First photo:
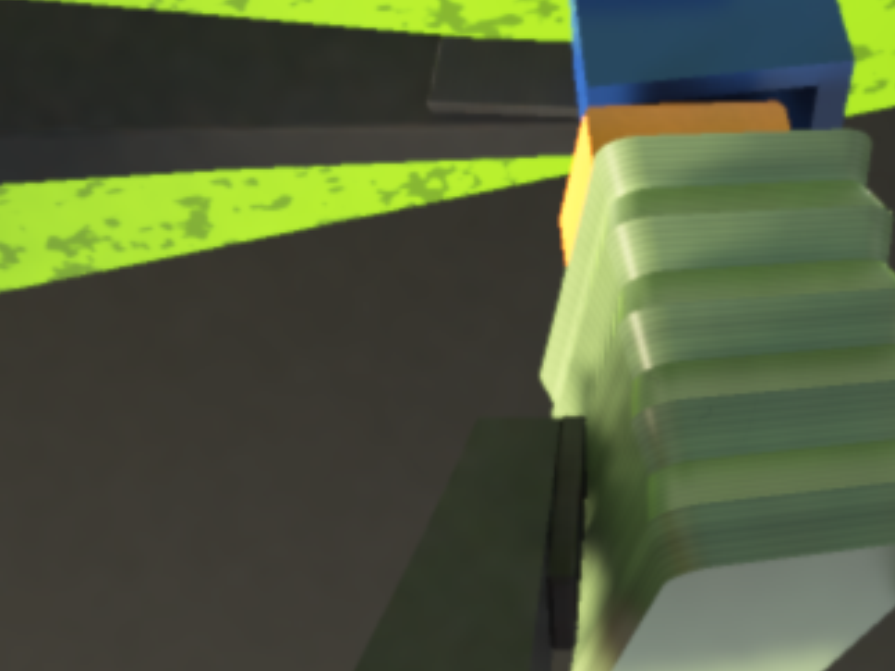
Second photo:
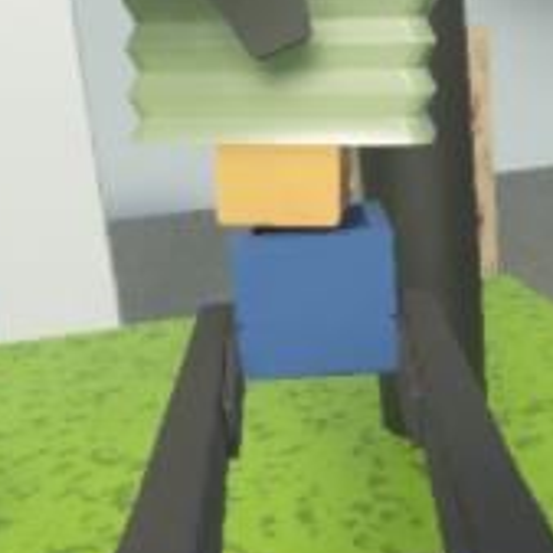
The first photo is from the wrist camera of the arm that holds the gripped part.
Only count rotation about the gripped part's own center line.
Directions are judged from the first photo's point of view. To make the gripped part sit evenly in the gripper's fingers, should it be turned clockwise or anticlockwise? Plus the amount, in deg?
10° anticlockwise

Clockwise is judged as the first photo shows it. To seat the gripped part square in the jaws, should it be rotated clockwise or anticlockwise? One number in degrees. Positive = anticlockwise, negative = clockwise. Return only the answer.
10

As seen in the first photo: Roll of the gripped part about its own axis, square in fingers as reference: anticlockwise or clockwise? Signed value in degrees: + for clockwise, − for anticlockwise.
10
